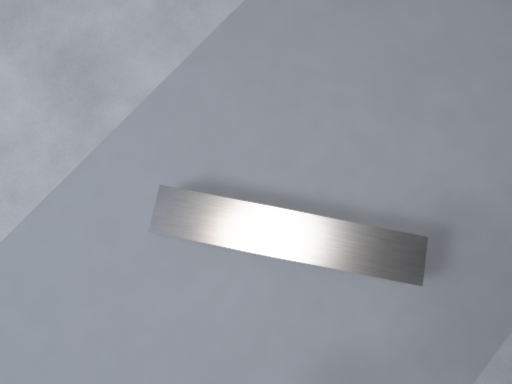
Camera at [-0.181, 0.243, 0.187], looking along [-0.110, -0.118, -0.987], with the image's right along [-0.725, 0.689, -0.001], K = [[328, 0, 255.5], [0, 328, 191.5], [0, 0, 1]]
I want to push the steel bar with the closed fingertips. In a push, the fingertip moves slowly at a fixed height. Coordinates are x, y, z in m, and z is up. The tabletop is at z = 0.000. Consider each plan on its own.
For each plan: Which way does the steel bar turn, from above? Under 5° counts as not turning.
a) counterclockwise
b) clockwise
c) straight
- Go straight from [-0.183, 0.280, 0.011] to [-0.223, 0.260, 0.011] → a
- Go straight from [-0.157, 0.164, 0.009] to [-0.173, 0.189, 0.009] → c
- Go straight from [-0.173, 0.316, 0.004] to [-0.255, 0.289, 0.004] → a
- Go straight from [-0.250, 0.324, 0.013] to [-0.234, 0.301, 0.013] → c
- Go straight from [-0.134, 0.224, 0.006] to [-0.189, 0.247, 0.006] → b
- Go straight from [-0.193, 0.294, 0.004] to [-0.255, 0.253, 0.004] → a
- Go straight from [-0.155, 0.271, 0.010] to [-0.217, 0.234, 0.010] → b
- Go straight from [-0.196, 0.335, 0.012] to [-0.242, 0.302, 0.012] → a
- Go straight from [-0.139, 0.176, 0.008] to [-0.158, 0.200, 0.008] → c
